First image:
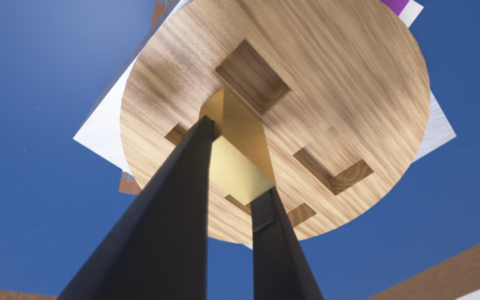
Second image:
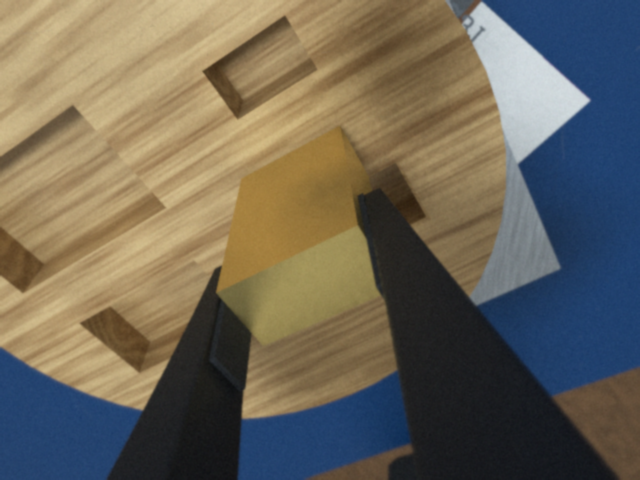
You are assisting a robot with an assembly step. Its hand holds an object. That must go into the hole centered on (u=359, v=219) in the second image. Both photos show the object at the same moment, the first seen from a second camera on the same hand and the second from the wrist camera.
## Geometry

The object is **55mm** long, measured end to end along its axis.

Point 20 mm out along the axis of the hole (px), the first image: (257, 94)
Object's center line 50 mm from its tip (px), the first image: (234, 167)

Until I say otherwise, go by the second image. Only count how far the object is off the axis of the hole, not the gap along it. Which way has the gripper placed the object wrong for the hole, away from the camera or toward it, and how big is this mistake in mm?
Toward the camera, 19 mm.

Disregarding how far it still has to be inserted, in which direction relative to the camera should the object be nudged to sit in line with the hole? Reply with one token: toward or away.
away
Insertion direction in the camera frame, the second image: [-0.03, -0.55, 0.83]
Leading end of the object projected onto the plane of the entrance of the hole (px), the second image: (305, 174)
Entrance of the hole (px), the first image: (254, 80)

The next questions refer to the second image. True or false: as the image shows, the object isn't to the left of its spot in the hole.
False

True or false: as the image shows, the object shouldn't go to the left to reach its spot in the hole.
True
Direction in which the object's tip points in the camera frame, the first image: [-0.04, -0.56, 0.83]
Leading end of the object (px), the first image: (232, 116)
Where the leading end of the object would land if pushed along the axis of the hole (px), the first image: (232, 115)

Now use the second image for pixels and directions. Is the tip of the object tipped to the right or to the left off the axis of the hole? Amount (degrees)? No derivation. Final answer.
0°
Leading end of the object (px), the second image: (305, 177)

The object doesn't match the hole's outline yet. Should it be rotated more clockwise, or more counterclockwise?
It should be rotated more counterclockwise.

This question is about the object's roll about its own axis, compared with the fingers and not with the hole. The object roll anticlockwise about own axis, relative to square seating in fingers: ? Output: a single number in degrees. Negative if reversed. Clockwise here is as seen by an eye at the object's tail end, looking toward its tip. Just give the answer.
0

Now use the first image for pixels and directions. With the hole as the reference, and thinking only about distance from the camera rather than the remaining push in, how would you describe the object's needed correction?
Closer to the camera
